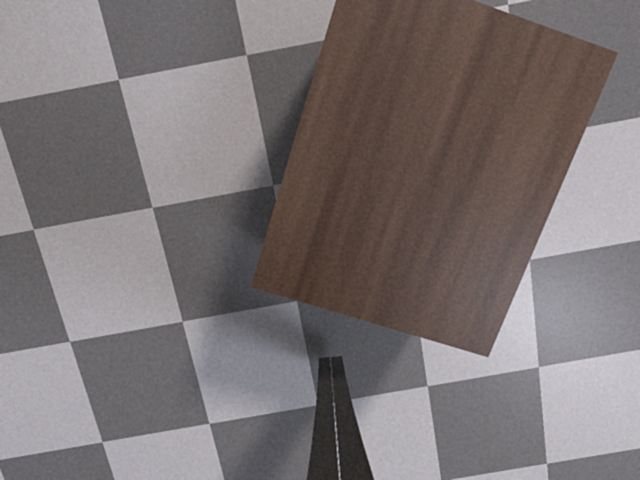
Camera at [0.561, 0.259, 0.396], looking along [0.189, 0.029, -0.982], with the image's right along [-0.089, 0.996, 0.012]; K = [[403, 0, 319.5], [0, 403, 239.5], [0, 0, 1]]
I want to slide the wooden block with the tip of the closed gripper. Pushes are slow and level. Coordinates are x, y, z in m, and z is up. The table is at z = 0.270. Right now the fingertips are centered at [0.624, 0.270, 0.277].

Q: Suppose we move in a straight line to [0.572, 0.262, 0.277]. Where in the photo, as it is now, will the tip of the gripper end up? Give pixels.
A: [321, 202]

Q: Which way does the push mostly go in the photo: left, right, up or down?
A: up

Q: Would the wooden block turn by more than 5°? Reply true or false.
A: true
